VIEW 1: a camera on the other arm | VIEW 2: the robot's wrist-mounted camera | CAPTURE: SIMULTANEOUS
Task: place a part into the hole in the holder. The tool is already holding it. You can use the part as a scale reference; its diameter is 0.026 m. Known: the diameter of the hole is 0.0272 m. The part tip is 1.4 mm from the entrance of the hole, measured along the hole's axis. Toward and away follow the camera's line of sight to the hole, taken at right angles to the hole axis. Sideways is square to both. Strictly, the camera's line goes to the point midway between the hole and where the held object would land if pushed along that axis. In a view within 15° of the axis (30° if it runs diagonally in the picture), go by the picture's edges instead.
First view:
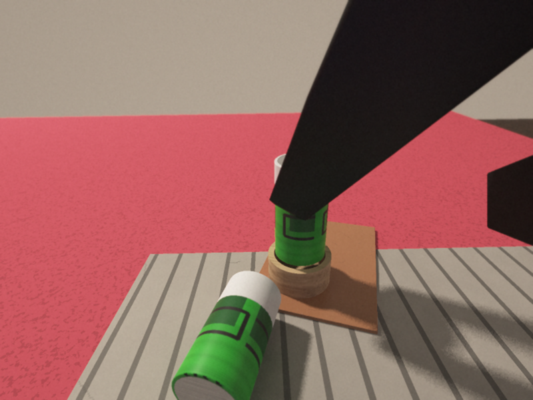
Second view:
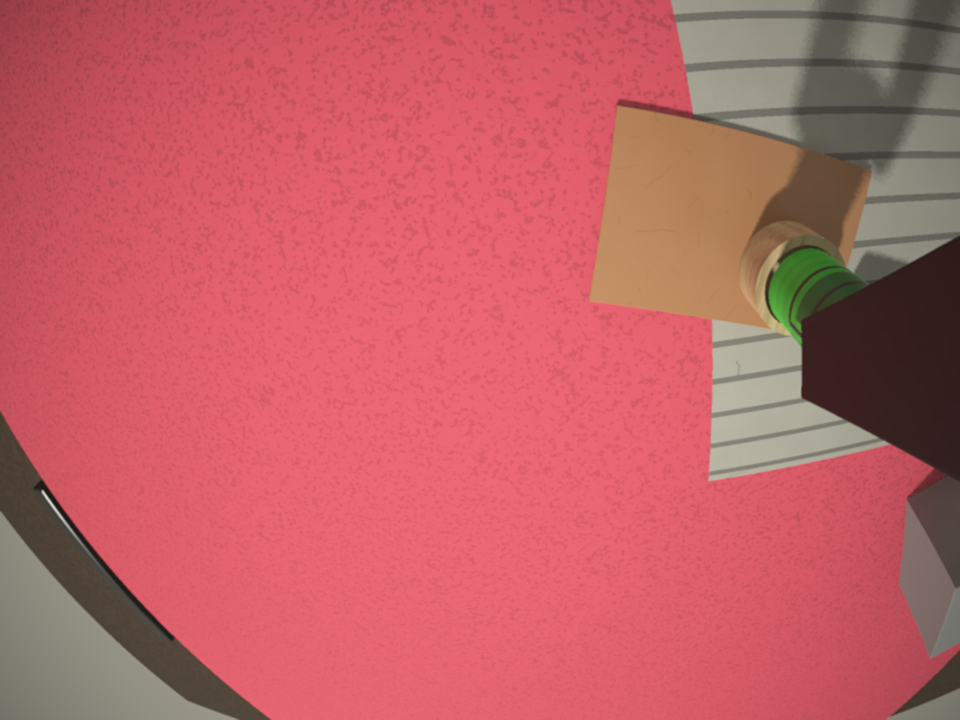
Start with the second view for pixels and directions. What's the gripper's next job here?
It's lined up and straight, so guide it straight in.
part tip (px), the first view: (299,250)
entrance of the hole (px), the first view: (299,252)
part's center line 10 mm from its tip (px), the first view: (300,234)
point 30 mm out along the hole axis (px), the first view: (301,202)
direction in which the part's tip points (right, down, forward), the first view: [0.02, 0.89, 0.45]
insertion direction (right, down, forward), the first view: [0.03, 0.89, 0.45]
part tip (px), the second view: (805,289)
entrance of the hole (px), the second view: (803,287)
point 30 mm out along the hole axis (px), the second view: (849,332)
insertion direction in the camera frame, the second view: [0.14, -0.50, 0.86]
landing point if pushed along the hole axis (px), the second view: (803,287)
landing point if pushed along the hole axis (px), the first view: (299,252)
